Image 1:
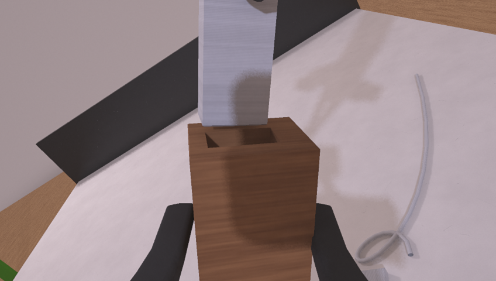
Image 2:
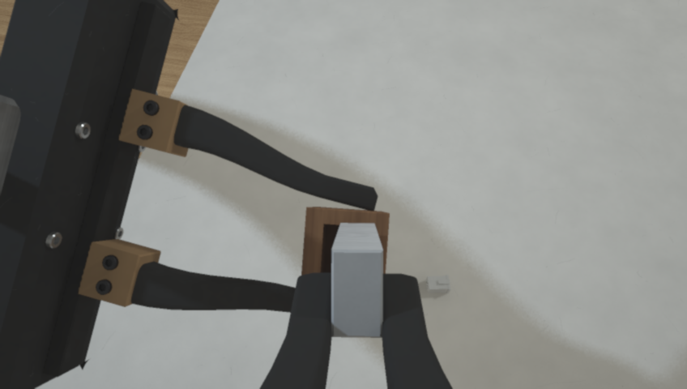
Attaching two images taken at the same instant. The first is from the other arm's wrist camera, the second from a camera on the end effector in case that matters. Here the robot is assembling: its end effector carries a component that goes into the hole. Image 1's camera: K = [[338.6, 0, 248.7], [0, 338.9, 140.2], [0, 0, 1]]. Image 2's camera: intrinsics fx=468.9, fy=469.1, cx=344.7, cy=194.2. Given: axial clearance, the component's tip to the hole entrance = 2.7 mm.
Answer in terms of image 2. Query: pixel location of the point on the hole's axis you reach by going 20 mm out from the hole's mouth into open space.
x=337, y=265

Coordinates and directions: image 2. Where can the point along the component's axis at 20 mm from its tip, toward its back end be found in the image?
x=357, y=267

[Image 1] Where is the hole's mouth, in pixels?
x=241, y=137

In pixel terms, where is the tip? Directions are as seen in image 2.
x=357, y=252

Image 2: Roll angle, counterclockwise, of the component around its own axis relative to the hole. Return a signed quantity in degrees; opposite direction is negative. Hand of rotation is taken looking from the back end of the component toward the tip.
4

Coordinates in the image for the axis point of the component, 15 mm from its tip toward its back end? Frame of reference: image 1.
x=234, y=58

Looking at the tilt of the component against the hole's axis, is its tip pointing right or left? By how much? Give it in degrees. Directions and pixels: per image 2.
0°

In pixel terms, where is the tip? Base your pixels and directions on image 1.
x=231, y=120

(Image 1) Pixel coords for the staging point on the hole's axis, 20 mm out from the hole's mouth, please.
x=239, y=50

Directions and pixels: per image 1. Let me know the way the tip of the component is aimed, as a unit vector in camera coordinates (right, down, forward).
[-0.06, 0.93, 0.36]

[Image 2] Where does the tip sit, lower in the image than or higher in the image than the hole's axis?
higher

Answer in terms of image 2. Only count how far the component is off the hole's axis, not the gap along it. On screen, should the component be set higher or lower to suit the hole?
lower

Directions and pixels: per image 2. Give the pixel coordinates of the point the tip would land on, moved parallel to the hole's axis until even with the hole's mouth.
x=357, y=251

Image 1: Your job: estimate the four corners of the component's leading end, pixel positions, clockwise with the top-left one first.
x=199, y=116, x=255, y=115, x=264, y=125, x=204, y=126

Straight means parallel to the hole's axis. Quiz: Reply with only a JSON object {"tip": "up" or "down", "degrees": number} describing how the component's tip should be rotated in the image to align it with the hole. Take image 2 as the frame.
{"tip": "down", "degrees": 4}

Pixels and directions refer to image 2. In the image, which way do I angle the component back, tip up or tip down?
Tip down

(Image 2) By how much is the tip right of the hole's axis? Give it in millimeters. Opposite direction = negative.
4.7

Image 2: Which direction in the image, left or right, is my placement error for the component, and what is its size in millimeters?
Right, 4.7 mm

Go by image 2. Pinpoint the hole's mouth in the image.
x=339, y=255

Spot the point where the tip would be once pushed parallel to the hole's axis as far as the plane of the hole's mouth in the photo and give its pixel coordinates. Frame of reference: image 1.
x=232, y=130
